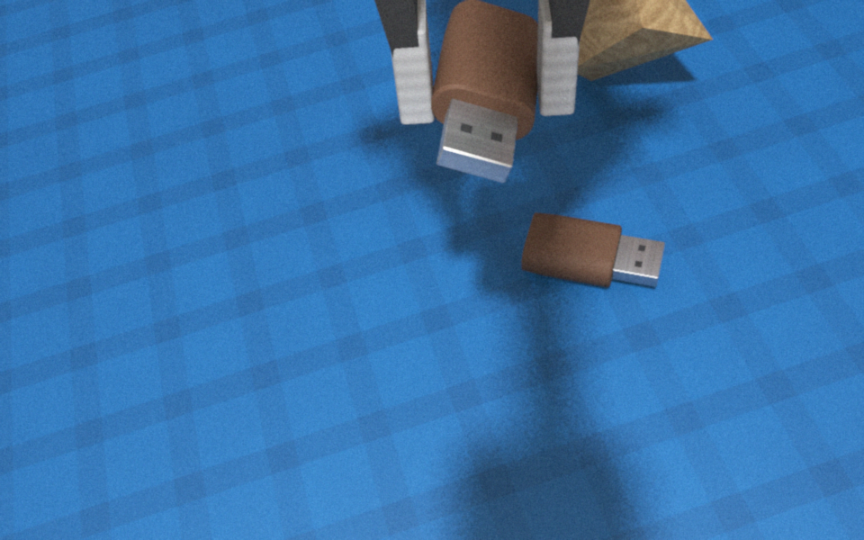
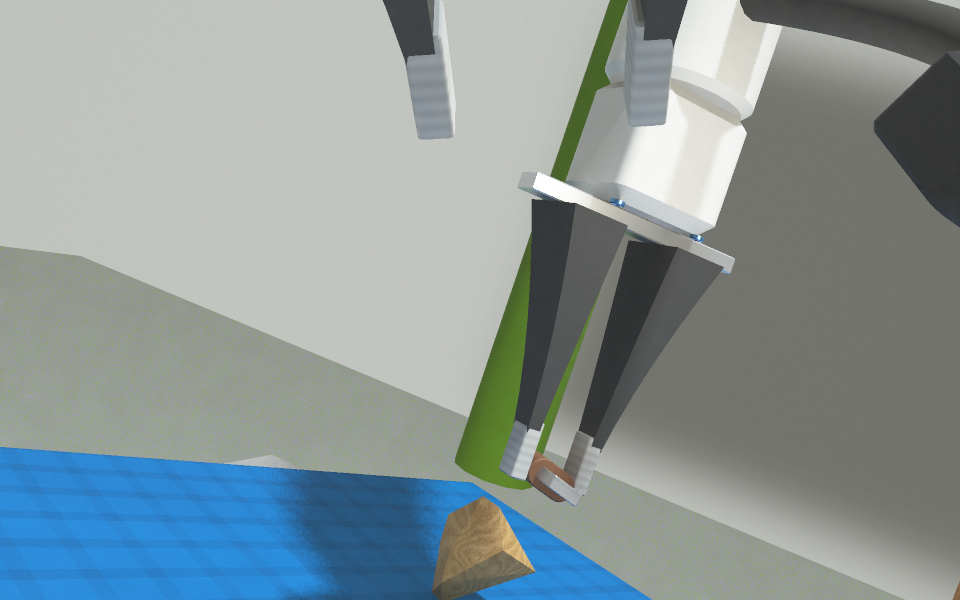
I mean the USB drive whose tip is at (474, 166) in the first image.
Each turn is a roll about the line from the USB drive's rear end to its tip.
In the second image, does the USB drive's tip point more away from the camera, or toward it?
toward
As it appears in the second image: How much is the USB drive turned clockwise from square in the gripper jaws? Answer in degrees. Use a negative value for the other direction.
18
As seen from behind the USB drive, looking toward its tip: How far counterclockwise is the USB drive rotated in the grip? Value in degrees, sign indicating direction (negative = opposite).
18
